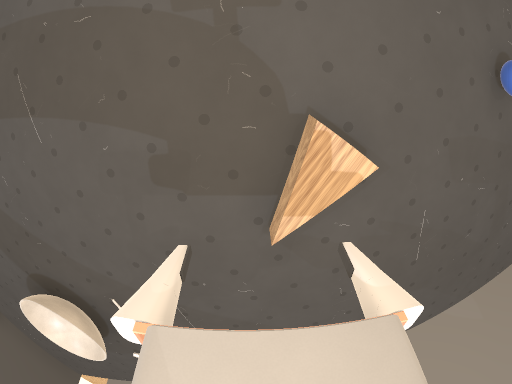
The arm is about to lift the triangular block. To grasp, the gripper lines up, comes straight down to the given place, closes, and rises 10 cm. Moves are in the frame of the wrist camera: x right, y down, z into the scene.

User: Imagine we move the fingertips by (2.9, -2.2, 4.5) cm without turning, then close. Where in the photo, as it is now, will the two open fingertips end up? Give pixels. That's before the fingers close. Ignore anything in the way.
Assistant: (241, 209) and (353, 207)

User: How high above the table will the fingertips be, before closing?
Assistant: 1.0 cm

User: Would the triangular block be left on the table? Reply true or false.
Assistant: false
